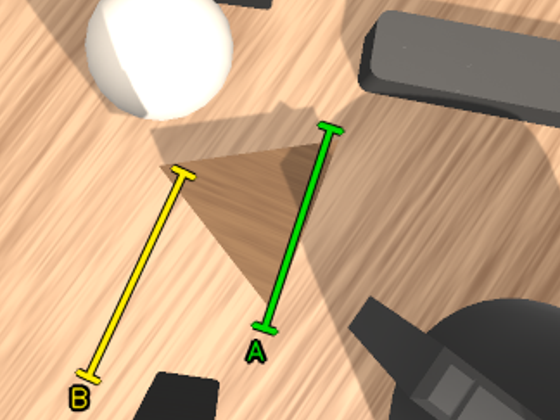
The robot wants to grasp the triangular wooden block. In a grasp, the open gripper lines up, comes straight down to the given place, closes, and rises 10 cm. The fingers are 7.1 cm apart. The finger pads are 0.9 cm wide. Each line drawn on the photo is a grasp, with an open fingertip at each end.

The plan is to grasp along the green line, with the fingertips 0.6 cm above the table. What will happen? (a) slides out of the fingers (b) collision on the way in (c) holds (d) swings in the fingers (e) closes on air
c
